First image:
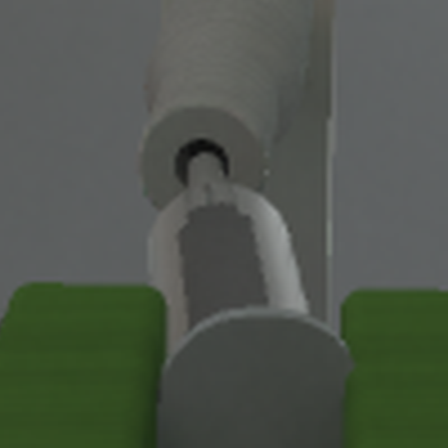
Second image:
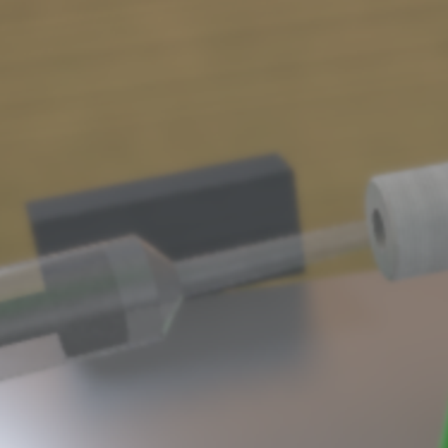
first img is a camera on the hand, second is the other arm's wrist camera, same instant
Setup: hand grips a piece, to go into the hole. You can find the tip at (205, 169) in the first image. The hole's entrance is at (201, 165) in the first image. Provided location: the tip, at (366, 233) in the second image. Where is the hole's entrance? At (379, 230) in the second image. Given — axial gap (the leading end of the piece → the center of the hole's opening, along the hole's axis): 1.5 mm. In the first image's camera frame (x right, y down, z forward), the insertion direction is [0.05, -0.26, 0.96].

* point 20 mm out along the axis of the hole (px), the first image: (184, 232)
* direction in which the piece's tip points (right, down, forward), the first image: [-0.06, -0.27, 0.96]
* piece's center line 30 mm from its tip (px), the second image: (78, 305)
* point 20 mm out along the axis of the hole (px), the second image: (187, 267)
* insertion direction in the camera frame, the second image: [0.97, -0.21, 0.12]
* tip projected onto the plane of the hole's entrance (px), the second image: (380, 231)
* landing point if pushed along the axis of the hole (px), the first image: (206, 165)
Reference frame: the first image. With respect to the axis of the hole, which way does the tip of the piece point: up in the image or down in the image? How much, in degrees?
up, 1°
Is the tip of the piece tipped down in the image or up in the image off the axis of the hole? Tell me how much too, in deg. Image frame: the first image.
up, 1°
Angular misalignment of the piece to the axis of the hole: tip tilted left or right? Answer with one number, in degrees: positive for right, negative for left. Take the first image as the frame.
-6
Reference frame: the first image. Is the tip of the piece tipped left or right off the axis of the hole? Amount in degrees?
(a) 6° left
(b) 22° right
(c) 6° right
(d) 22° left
a
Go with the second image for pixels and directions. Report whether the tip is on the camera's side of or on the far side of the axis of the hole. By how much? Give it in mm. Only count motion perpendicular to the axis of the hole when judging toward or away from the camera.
0 mm
